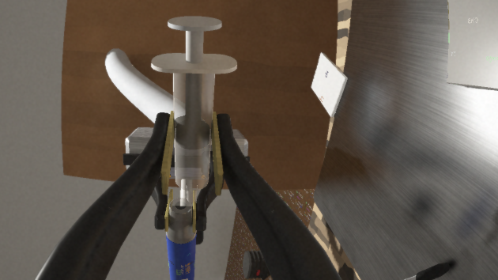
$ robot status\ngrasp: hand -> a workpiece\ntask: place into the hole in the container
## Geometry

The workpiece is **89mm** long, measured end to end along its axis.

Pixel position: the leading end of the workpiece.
(191, 199)
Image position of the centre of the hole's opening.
(180, 205)
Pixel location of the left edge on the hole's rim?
(175, 205)
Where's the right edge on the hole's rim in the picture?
(186, 205)
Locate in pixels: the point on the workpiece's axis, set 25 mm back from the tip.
(192, 162)
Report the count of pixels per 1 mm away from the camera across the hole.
1.3
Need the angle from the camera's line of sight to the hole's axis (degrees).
41 degrees
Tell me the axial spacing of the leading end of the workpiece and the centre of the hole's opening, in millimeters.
10 mm
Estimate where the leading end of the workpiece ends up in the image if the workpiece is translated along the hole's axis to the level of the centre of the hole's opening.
(191, 211)
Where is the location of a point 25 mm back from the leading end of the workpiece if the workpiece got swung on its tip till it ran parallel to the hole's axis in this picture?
(192, 162)
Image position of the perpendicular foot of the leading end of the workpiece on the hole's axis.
(180, 193)
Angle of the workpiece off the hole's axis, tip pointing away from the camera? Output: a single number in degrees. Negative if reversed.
+1
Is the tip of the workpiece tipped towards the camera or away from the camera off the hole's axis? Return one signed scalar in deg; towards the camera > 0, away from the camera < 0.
-1
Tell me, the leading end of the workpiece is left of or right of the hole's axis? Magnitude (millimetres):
right, 6 mm
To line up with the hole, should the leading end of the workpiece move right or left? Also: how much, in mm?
left, 6 mm
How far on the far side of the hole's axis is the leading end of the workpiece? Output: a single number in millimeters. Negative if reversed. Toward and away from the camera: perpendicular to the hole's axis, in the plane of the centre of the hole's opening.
-4
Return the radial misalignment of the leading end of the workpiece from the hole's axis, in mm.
7 mm
